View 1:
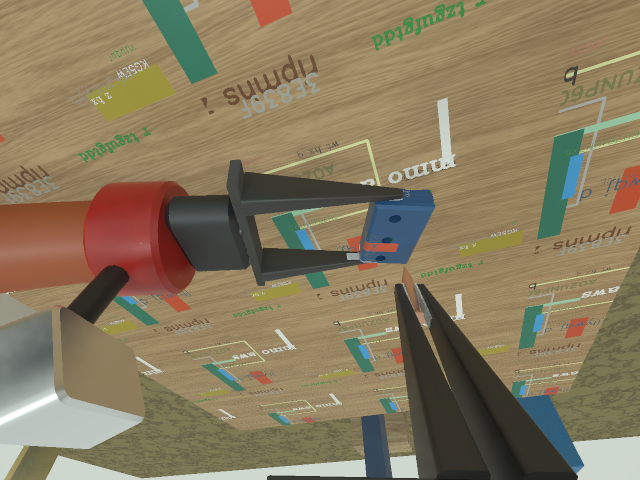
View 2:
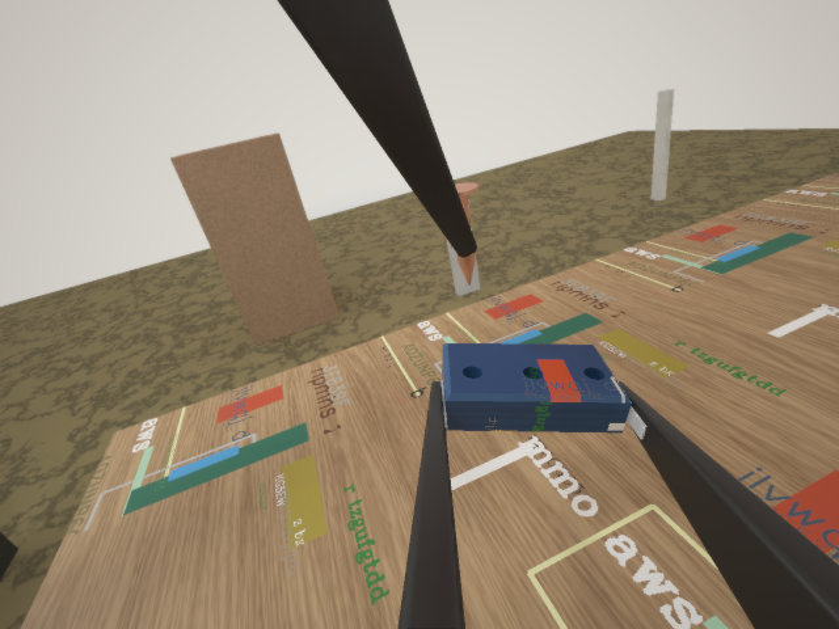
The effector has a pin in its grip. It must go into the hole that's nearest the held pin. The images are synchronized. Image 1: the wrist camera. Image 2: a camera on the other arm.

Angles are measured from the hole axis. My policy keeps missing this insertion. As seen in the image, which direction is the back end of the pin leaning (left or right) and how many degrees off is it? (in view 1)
Right, 2 degrees
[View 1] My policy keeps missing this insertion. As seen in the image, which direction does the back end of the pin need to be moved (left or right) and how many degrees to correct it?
Left, 2 degrees
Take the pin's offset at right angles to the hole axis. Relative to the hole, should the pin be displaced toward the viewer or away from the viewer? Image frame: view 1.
Away from the viewer
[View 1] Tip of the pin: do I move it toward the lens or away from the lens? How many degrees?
Toward the lens, 9°
